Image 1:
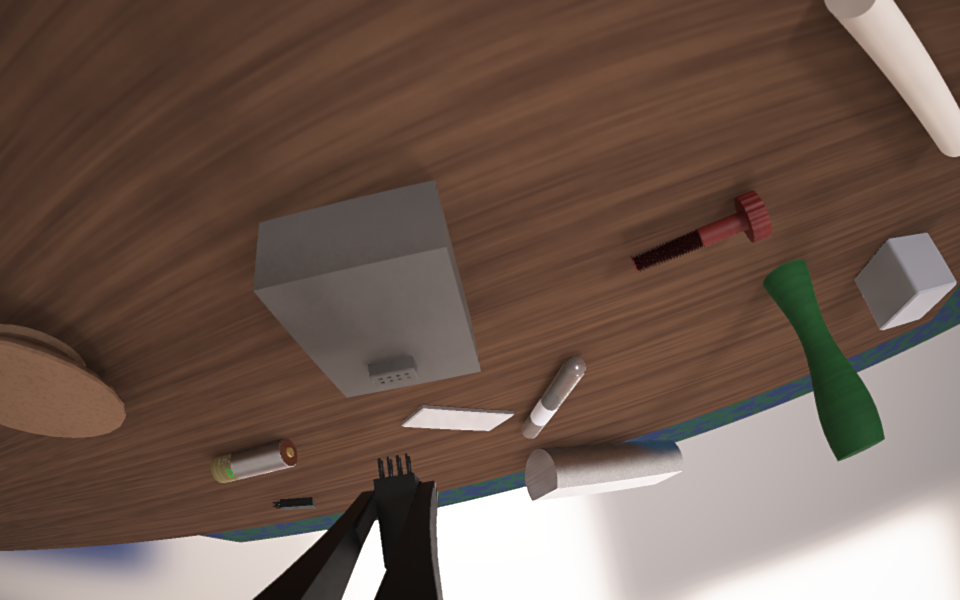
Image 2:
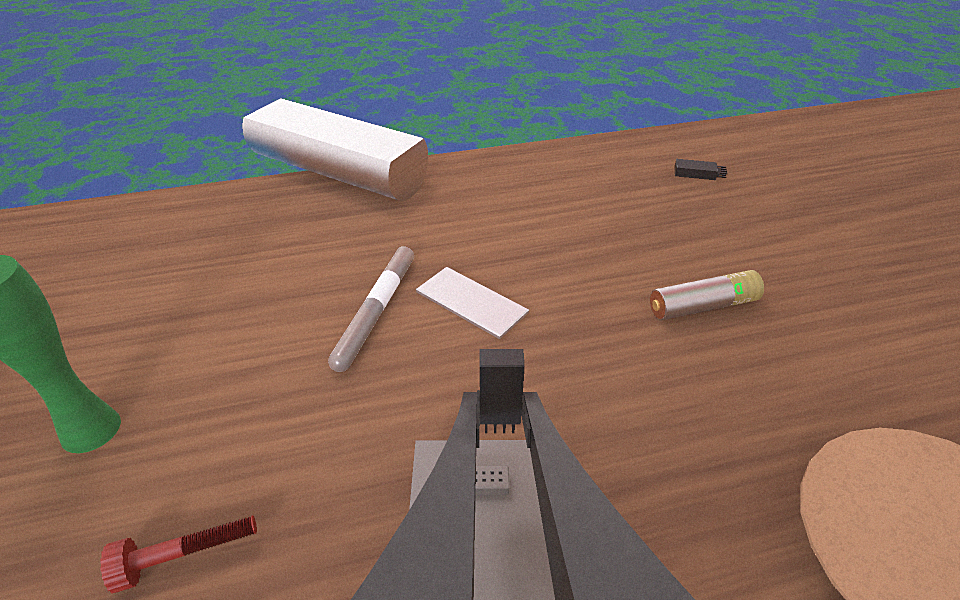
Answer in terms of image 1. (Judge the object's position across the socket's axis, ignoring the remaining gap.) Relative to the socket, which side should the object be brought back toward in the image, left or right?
Right
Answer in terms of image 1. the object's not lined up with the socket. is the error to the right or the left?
to the left
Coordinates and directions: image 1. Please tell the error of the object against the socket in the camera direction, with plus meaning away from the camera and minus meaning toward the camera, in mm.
+1.9 mm
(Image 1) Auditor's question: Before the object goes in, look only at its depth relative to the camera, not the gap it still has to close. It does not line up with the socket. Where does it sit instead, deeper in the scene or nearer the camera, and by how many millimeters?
Deeper in the scene, 1.9 mm
